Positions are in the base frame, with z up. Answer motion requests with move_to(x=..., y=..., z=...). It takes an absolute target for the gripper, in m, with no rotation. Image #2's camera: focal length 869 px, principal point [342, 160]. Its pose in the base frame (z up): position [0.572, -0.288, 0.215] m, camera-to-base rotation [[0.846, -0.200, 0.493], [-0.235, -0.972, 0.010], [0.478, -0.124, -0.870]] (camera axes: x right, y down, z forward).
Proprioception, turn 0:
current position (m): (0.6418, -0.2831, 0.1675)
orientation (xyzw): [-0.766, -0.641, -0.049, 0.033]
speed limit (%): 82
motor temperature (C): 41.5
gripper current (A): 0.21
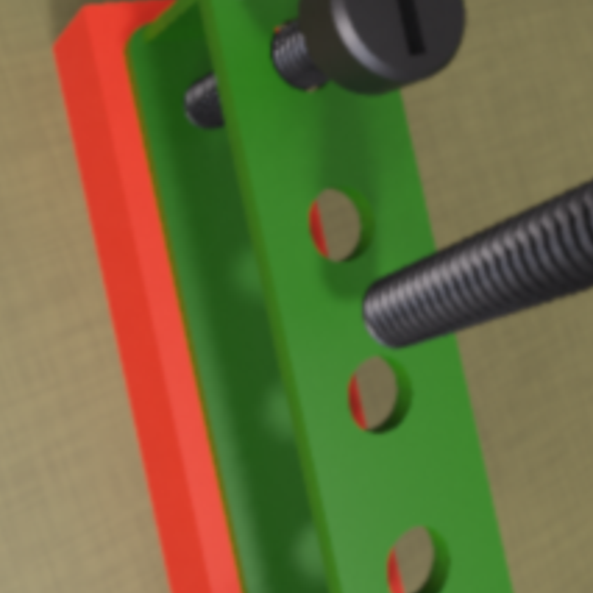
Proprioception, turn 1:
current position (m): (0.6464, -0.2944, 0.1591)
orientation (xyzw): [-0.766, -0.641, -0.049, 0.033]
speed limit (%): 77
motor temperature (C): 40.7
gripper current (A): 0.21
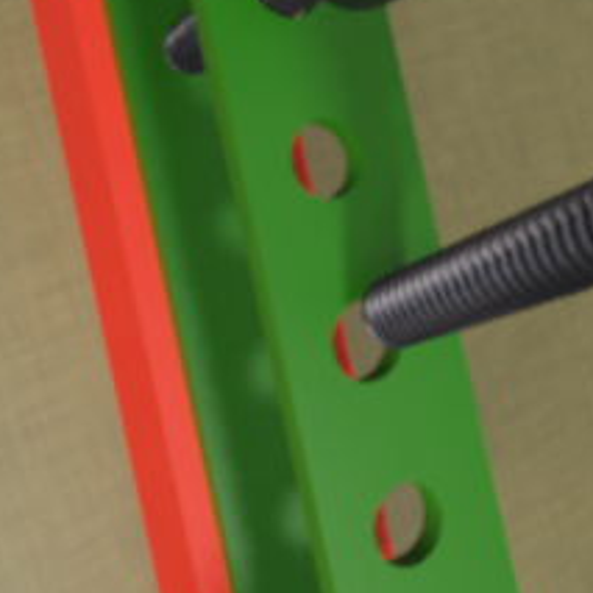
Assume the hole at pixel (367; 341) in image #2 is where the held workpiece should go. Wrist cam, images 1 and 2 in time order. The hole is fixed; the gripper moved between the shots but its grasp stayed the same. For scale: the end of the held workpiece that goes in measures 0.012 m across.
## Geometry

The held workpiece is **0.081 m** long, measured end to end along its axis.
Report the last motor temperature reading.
40.7 C
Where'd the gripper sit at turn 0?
(0.6418, -0.2831, 0.1675)
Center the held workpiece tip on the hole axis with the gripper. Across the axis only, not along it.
move_to(x=0.6434, y=-0.2983, z=0.1591)
